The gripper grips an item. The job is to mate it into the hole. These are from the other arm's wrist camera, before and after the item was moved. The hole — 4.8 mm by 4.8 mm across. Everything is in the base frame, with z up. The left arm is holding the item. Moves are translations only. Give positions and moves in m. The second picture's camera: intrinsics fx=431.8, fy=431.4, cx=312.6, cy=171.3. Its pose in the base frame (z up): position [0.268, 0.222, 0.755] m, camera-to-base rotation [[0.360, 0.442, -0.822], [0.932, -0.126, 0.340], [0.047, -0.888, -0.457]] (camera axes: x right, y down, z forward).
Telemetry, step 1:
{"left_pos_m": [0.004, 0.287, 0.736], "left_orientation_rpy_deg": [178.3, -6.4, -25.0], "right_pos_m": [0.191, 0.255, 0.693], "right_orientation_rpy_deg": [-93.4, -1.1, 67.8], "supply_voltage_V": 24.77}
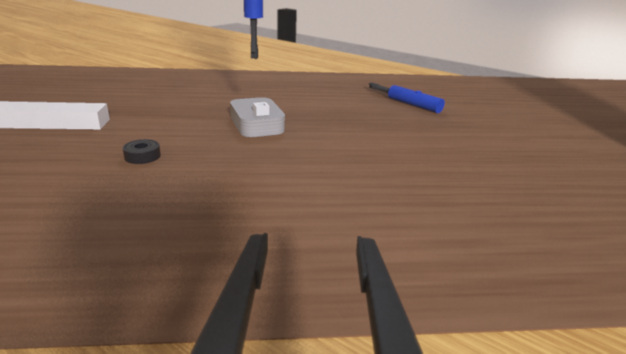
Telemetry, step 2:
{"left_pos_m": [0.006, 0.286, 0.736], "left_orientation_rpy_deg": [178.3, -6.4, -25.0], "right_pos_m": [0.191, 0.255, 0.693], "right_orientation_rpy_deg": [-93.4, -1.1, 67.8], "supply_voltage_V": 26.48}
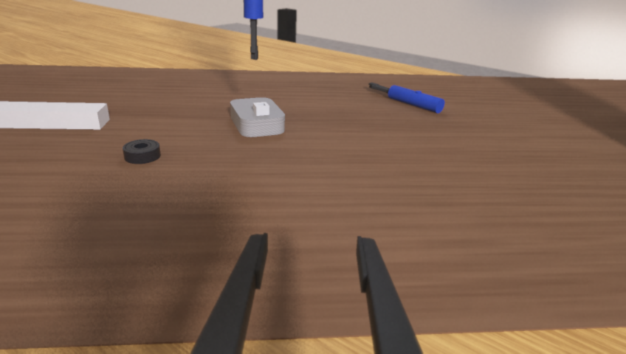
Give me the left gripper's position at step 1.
[0.004, 0.287, 0.736]
